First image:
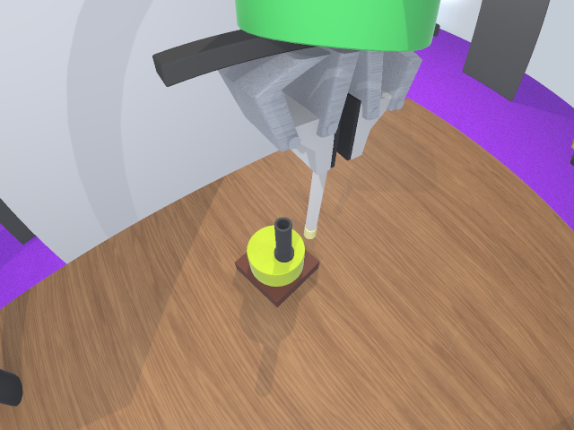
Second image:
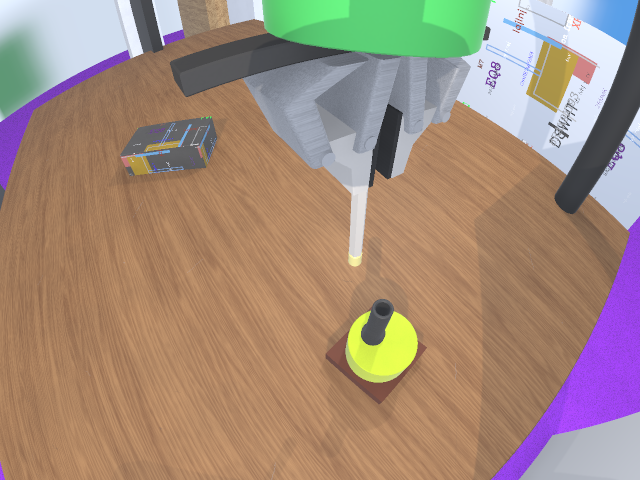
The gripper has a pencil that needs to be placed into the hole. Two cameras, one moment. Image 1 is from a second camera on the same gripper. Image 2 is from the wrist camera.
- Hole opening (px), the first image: [283, 223]
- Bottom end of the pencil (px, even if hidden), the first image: [309, 235]
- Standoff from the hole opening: 17.2 mm
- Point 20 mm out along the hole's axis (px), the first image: [282, 206]

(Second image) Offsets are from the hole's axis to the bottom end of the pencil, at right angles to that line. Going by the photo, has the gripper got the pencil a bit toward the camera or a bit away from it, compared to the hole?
A bit away from the camera, 15.0 mm.
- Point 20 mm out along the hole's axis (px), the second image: [389, 292]
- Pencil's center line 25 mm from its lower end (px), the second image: [356, 233]
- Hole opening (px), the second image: [383, 308]
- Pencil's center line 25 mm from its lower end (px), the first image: [313, 210]

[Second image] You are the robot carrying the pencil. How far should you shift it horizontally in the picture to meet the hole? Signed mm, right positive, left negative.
+22.2 mm

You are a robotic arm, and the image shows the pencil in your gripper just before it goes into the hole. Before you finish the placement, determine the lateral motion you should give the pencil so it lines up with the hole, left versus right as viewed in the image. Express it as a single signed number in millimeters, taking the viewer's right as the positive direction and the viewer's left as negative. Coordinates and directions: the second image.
+22.2 mm
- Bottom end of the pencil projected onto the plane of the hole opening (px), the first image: [308, 249]
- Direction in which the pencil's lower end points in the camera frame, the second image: [0.05, 0.60, 0.80]
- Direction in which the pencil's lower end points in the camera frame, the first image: [-0.03, 0.60, 0.80]
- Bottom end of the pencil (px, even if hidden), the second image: [354, 261]
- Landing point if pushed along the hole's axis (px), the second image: [352, 277]

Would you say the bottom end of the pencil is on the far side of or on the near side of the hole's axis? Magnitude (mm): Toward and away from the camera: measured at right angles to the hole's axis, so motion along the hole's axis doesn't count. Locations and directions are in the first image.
20.2 mm to the near side

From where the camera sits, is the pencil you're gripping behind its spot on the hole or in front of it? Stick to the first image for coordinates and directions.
In front

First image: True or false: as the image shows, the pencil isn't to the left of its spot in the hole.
True

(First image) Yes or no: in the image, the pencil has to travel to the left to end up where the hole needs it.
Yes
